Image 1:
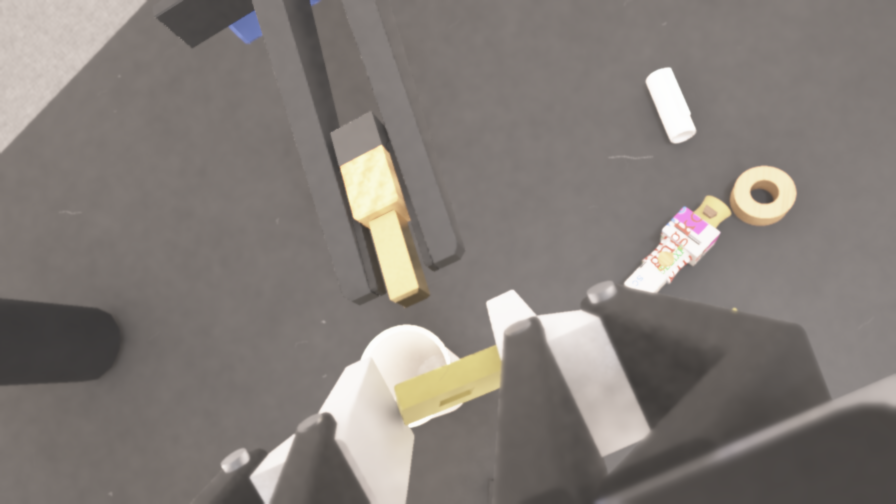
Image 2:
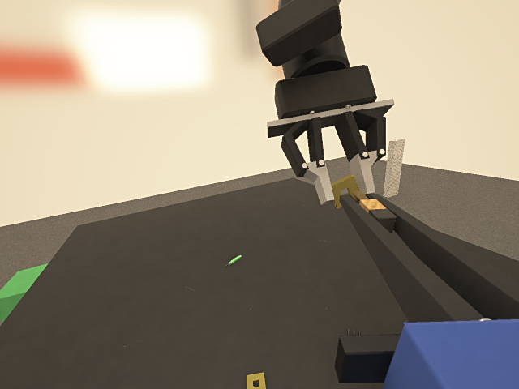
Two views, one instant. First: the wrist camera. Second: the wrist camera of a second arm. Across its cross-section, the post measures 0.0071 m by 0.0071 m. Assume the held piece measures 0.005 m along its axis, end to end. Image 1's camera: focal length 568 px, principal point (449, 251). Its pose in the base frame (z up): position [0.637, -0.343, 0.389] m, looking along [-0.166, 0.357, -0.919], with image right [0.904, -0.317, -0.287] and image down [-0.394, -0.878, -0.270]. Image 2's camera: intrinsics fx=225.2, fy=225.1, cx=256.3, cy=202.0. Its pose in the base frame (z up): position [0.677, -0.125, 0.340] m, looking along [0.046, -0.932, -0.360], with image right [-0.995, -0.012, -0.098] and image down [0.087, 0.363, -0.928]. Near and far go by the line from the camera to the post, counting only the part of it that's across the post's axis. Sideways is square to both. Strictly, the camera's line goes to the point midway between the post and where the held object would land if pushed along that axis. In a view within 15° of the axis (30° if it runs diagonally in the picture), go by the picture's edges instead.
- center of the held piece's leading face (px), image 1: (447, 375)
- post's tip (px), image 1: (411, 300)
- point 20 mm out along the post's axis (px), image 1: (436, 384)
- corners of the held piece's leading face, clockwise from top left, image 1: (392, 385), (505, 341), (491, 367), (397, 405)
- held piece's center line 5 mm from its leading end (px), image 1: (456, 396)
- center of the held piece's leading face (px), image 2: (345, 192)
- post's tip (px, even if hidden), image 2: (354, 194)
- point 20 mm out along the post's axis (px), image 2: (346, 185)
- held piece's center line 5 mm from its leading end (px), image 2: (343, 191)
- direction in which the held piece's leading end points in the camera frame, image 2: [0.05, 0.36, -0.93]
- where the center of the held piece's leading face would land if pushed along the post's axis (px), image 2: (352, 201)
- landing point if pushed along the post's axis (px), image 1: (425, 304)
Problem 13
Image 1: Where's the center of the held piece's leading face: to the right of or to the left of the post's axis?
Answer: right
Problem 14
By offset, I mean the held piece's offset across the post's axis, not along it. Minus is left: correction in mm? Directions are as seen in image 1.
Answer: -2.8 mm
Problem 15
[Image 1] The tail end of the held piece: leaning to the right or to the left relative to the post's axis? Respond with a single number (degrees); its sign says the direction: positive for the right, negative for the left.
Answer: 4.8
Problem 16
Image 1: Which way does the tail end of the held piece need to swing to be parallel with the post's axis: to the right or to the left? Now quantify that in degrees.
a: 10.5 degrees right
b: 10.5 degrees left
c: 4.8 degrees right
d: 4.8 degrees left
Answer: d
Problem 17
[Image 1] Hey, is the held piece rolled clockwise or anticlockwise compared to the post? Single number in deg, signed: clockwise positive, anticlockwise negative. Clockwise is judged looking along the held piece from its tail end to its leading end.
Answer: 23.5
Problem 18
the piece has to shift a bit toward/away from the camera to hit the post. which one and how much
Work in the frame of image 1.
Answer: toward, 5.5 mm
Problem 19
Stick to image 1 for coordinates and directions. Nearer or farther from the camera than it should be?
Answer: farther
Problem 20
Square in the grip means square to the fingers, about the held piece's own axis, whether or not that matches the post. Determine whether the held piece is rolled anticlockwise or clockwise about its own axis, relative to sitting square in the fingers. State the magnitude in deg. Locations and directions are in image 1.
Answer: clockwise, 16.9 degrees
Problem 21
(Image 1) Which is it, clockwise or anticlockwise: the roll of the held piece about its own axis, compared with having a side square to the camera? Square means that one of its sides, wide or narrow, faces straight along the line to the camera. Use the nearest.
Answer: clockwise
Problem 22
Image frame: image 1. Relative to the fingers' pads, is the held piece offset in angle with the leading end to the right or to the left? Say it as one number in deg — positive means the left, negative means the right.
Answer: 0.0
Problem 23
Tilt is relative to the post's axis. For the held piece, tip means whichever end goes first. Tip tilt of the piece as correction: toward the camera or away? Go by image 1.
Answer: As correction, the tip should be tilted 3.5° away from the camera.
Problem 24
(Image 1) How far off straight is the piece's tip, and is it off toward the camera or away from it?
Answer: 3.5°, toward the camera
